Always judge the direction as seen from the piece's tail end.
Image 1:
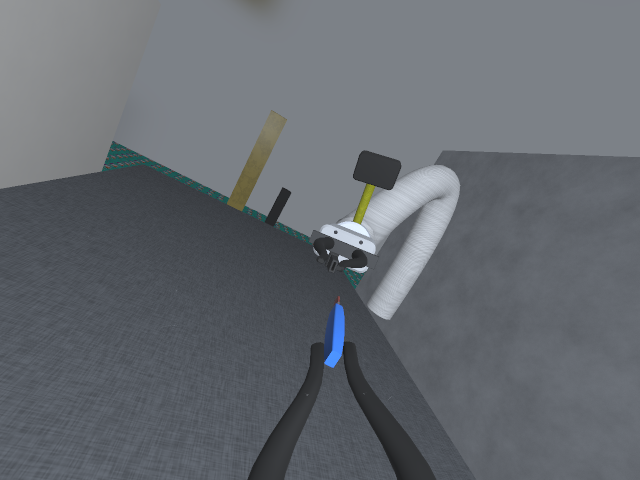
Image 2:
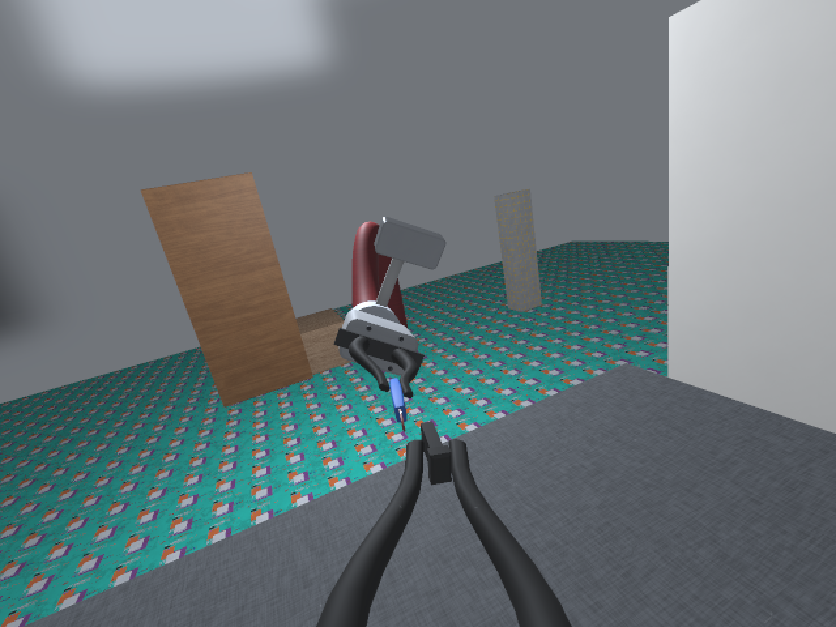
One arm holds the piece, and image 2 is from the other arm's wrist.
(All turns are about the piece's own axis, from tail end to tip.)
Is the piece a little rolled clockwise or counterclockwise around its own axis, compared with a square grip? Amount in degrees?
clockwise, 30 degrees
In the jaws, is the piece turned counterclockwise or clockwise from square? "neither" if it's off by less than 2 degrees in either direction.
clockwise
